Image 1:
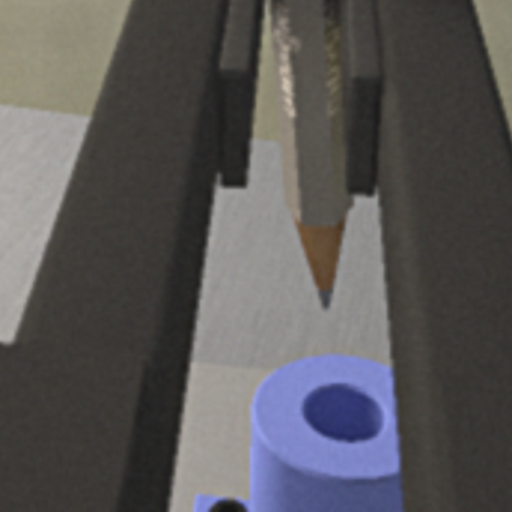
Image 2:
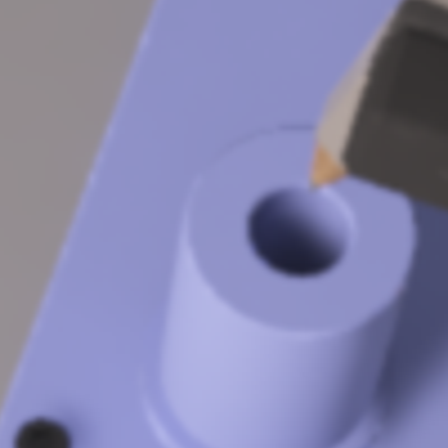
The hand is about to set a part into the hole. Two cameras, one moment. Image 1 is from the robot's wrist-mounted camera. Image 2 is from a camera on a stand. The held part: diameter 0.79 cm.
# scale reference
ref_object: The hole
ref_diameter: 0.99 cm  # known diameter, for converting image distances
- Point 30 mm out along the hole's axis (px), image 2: (337, 75)
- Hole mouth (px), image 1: (345, 411)
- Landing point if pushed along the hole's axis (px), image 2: (296, 254)
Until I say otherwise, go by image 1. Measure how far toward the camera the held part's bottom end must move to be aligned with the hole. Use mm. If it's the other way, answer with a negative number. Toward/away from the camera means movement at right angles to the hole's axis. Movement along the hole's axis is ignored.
-0.5
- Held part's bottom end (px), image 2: (312, 187)
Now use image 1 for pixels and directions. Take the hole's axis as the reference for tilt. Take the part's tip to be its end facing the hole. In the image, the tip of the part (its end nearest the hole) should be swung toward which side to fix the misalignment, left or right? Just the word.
left
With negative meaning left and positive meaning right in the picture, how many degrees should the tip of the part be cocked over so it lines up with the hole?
-5°
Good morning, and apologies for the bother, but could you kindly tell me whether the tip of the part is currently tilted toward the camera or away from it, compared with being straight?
Away
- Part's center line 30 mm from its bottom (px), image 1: (312, 94)
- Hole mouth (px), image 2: (300, 229)
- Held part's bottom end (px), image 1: (326, 308)
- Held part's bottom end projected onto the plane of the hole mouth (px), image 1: (322, 411)
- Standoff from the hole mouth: 13.9 mm
